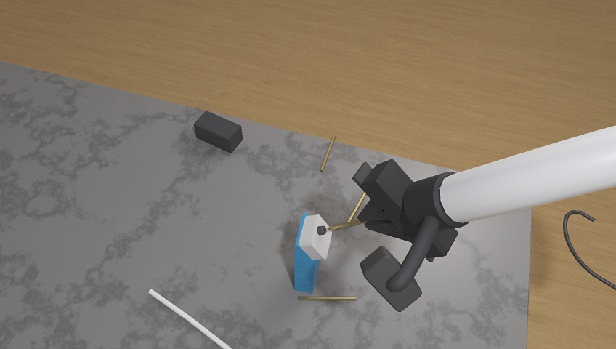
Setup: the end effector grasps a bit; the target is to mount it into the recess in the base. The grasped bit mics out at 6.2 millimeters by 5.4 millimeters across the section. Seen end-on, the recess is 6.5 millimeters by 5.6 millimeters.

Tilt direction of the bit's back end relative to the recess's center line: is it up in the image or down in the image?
up
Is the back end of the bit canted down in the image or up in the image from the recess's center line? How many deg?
4 degrees up
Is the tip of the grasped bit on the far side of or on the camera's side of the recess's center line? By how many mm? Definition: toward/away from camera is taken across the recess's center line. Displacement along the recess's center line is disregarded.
Hard to tell from this view: somewhere between 2.0 mm to the camera's side and 9.0 mm to the far side. A closer look or another angle would help.
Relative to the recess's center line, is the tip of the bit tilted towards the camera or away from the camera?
away
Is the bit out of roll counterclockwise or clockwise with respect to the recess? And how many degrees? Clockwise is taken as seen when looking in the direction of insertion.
Hard to tell from this view: somewhere between 50 degrees clockwise and 39 degrees counterclockwise. I'd look again from closer, or from another side.
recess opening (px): (324, 230)
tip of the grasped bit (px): (330, 228)
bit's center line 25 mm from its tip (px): (341, 226)
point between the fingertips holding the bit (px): (363, 221)
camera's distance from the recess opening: 62.7 cm
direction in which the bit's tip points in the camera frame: [-0.50, 0.22, 0.84]
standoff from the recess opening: 7.6 mm
